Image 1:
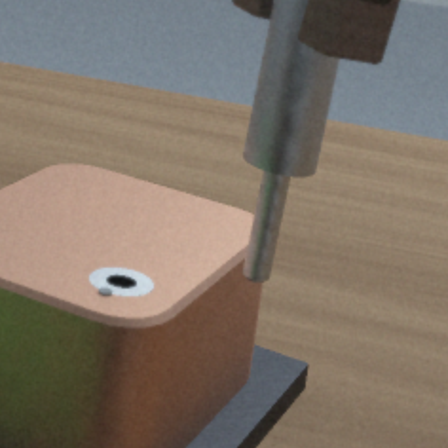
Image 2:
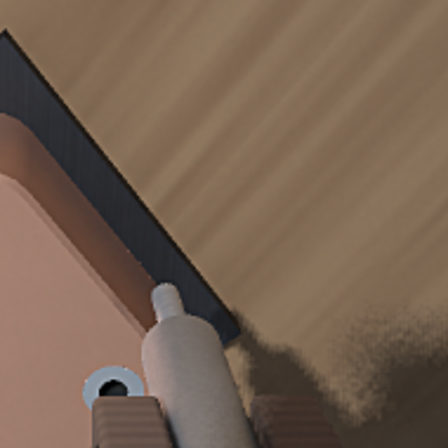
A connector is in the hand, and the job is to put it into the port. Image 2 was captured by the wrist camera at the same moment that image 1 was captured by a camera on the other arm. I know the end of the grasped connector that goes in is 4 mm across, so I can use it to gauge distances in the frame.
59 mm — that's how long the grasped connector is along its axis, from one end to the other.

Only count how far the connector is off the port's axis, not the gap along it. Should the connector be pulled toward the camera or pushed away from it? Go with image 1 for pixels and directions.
pulled

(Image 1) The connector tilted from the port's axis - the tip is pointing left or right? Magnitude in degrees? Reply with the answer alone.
3.1 degrees left

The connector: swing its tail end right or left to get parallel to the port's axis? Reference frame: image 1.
Left

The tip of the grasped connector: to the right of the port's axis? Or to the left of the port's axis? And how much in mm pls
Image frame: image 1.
19.1 mm right

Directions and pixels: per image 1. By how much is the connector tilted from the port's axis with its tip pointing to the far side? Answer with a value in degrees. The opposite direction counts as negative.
0.4
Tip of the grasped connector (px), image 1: (255, 278)
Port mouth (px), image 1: (121, 281)
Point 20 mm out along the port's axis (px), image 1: (137, 150)
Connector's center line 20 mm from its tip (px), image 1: (281, 149)
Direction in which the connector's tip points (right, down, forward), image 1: [-0.16, 0.97, 0.18]
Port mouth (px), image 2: (113, 392)
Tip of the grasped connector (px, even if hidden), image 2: (164, 294)
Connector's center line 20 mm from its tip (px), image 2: (183, 357)
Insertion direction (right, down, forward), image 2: [0.02, -0.50, 0.87]
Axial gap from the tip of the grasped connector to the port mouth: 2.3 mm
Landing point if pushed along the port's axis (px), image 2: (163, 287)
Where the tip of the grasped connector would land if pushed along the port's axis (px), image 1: (253, 293)

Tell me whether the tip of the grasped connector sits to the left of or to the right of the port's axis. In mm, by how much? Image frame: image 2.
9.5 mm right
